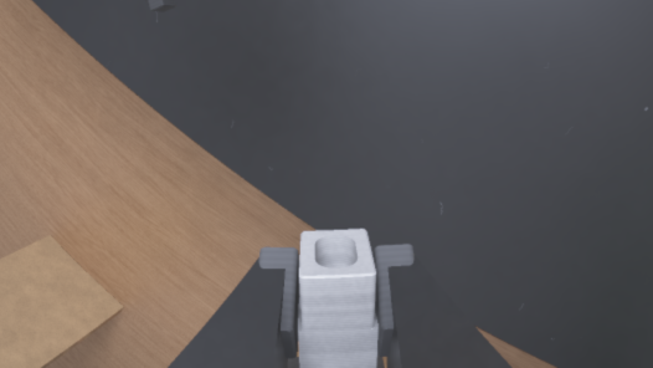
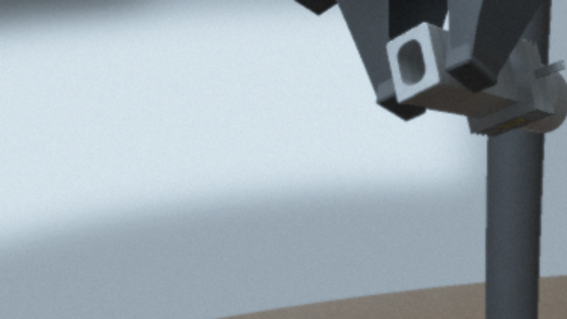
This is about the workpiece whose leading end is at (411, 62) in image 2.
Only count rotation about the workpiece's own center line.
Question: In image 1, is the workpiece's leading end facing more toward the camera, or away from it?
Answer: toward
